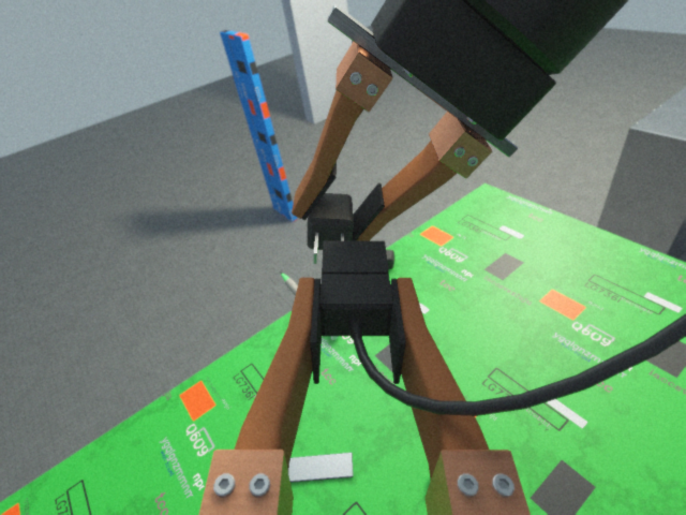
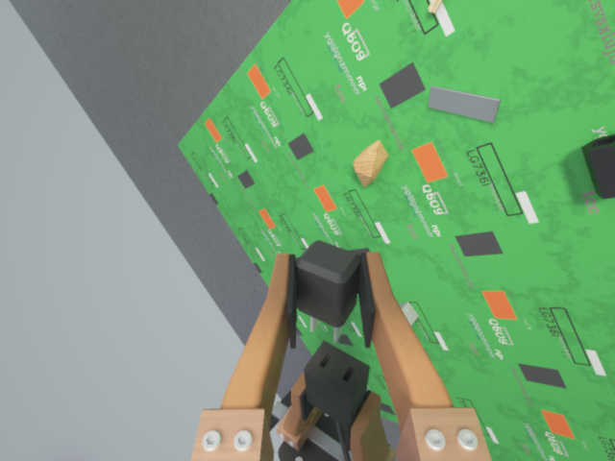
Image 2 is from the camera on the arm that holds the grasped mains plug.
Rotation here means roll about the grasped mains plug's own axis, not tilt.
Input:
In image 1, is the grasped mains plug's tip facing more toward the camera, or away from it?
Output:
Toward

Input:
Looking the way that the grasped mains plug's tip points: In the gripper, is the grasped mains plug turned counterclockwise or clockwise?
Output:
Clockwise

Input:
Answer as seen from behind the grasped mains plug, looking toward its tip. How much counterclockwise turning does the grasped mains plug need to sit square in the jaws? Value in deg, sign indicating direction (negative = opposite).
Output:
29.9
